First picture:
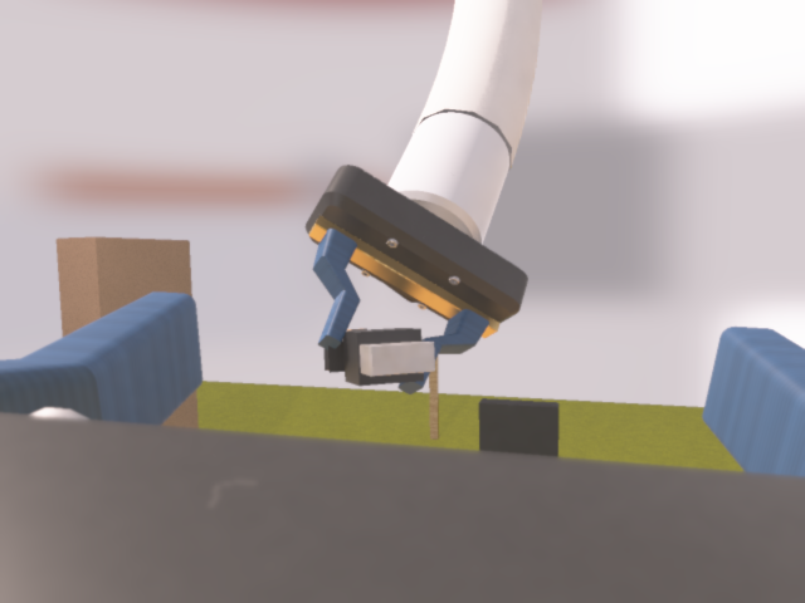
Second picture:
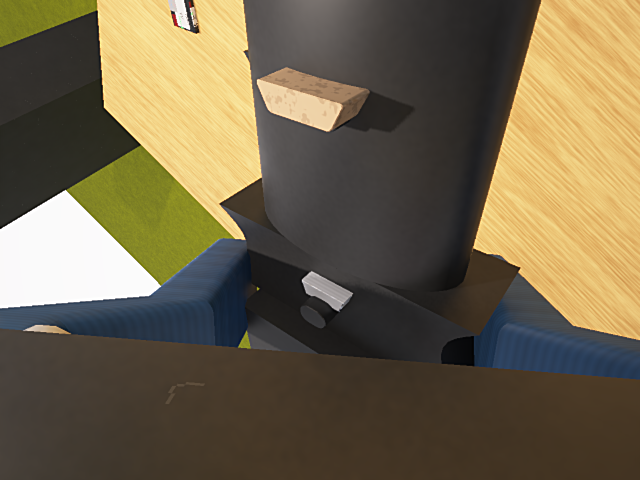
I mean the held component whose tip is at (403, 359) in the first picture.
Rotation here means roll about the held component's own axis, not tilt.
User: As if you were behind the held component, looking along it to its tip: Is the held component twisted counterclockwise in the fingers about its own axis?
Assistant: No
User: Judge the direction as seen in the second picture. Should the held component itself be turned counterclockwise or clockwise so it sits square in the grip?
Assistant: Counterclockwise
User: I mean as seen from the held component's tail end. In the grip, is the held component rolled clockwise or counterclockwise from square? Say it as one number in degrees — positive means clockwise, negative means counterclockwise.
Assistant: +31.8
